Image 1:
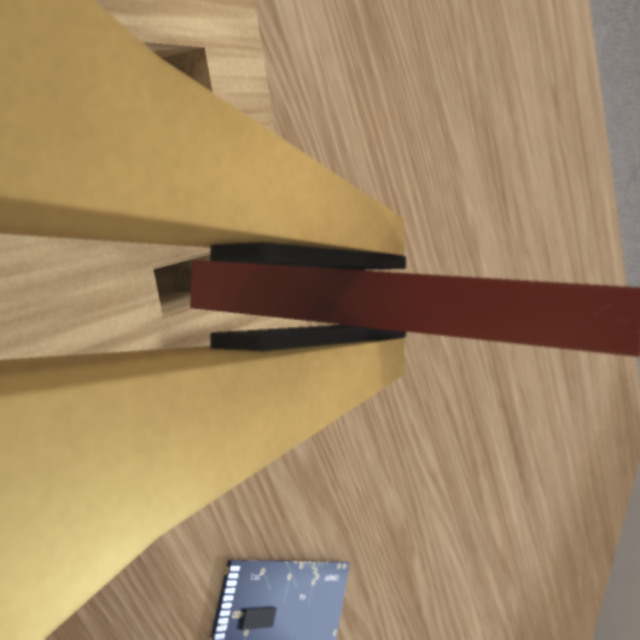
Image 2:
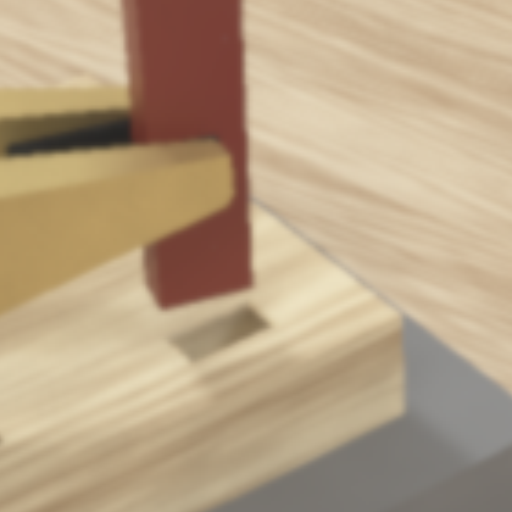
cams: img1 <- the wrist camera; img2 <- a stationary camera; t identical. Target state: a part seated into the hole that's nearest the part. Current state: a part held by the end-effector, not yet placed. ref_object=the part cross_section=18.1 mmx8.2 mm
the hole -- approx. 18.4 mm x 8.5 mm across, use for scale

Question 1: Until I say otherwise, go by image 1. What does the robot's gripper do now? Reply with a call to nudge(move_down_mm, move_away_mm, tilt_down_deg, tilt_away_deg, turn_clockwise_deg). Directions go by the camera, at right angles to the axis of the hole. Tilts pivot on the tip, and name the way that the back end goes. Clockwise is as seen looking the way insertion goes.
nudge(-0.8, 3.6, -4, 0, -14)
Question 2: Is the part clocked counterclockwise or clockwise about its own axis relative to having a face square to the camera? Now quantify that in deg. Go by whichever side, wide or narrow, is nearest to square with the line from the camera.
counterclockwise, 3°
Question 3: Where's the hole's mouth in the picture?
(197, 280)
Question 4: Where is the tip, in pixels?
(227, 284)
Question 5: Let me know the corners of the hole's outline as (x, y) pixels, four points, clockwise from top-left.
(155, 269), (227, 250), (234, 291), (165, 314)
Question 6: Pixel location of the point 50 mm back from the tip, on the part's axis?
(479, 305)
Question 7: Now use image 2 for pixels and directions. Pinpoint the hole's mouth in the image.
(220, 331)
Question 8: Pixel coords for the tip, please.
(199, 289)
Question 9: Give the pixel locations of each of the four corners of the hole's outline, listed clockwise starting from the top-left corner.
(166, 338), (247, 302), (273, 323), (192, 360)
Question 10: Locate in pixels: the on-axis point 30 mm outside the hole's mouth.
(208, 195)
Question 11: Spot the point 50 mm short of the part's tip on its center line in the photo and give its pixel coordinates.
(185, 55)
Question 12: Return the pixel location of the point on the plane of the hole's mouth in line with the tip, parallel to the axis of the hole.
(204, 338)
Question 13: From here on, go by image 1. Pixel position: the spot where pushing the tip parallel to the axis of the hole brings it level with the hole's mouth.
(183, 285)
